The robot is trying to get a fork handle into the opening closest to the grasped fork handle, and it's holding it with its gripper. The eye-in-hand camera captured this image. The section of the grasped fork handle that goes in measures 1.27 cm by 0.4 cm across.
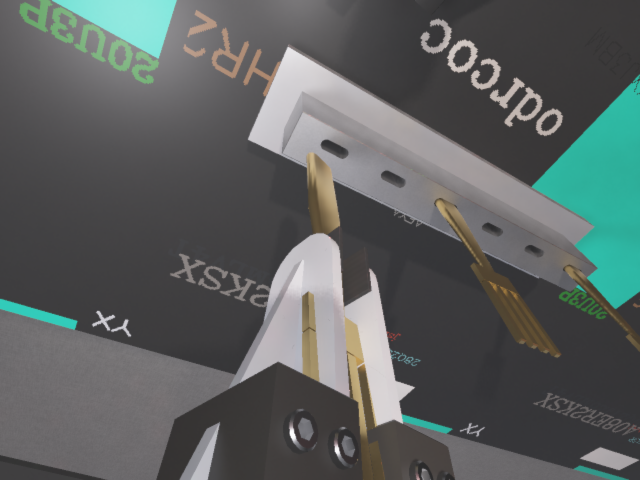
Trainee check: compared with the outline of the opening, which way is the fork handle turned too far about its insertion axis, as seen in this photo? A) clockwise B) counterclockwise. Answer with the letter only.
A

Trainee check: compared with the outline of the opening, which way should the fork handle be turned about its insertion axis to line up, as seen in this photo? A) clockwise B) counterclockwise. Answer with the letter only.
B

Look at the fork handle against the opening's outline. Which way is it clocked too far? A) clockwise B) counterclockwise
A

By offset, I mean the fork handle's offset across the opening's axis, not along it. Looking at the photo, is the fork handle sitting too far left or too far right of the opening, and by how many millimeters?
Too far left, 8 mm

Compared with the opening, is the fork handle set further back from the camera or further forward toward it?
Further forward

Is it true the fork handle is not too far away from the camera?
Yes

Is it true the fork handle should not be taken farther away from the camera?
No
